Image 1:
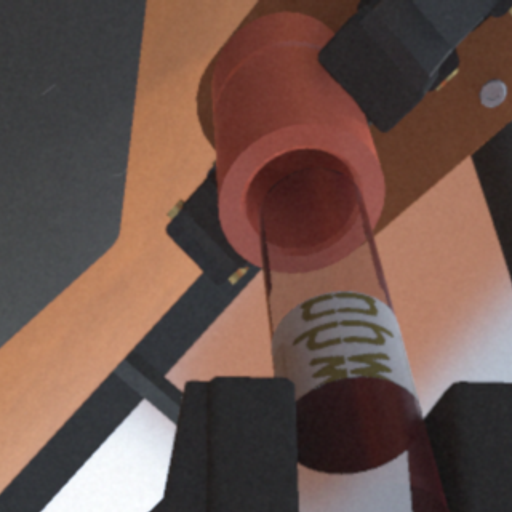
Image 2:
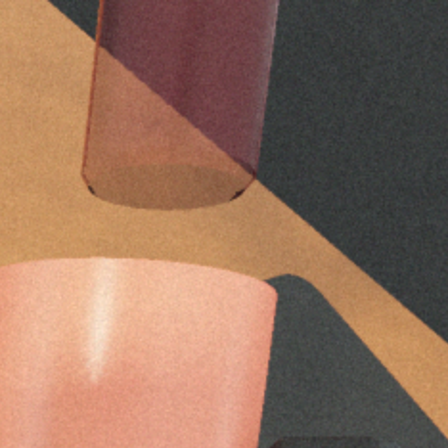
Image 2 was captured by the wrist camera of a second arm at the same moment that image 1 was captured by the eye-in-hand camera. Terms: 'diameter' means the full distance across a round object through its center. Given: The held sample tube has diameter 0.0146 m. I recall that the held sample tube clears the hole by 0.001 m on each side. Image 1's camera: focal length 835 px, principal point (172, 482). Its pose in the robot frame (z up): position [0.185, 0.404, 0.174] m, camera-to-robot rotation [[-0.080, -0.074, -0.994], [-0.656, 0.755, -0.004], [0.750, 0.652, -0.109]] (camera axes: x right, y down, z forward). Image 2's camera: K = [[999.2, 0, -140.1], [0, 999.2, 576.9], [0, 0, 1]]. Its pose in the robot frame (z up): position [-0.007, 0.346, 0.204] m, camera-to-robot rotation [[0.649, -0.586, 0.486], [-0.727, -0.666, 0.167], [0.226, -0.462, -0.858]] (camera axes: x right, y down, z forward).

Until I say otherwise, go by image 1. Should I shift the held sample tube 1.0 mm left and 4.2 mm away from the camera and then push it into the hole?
Yes. It's already straight, so go ahead.
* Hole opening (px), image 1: (301, 204)
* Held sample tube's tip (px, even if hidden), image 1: (310, 213)
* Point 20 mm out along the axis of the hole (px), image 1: (315, 285)
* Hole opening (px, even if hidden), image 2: (121, 292)
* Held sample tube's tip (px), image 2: (165, 188)
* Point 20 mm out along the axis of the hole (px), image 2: (150, 46)
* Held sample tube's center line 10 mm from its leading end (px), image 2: (179, 68)
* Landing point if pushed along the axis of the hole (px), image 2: (151, 302)
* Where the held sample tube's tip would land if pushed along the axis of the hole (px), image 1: (303, 177)

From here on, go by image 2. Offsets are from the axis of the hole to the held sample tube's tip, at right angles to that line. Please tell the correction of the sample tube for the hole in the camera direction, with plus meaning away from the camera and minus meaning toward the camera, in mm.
-3.5 mm

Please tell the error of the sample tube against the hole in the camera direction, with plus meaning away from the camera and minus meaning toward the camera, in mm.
+3.5 mm
